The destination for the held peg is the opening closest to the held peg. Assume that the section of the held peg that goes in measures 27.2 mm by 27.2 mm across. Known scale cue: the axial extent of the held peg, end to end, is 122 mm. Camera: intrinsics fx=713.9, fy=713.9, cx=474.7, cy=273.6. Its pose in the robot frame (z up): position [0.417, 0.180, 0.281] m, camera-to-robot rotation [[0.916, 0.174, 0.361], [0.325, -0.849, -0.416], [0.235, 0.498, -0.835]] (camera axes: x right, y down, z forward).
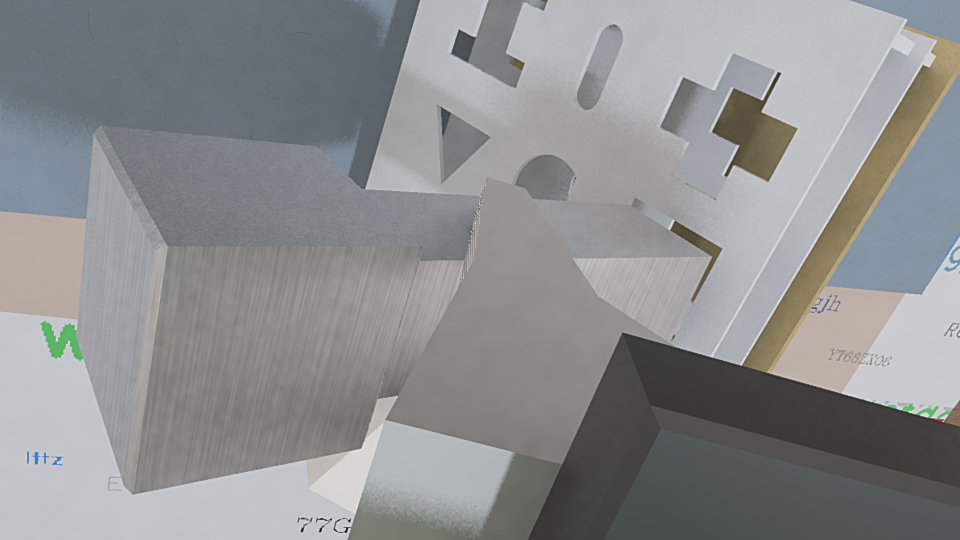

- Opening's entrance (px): [652, 268]
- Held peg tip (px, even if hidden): [647, 278]
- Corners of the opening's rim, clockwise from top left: [632, 195], [722, 248], [672, 341], [590, 285]
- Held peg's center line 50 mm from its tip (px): [494, 284]
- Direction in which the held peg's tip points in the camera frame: [0.78, -0.02, 0.63]
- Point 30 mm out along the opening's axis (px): [587, 280]
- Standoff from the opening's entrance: 7.6 mm
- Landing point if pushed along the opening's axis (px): [662, 275]
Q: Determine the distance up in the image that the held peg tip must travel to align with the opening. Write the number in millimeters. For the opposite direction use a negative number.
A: 2.3
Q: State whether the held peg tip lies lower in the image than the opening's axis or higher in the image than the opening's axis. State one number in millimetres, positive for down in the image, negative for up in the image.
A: 2.3
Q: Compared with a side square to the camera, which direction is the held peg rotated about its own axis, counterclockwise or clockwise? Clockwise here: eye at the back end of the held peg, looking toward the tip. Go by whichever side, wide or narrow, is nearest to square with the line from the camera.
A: Clockwise
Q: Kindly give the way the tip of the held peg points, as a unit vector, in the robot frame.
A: [0.94, 0.01, -0.35]
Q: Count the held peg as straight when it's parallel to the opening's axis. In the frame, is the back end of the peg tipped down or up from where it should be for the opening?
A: up
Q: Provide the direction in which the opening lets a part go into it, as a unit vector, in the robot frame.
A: [0.86, 0.00, -0.51]
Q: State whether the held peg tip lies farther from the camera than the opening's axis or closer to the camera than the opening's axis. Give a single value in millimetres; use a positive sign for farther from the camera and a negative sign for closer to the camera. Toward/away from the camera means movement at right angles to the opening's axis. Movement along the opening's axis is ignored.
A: -2.4
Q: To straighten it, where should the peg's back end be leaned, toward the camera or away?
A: It should be leaned toward the camera.
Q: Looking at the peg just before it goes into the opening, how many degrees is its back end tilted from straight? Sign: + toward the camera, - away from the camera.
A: -8°
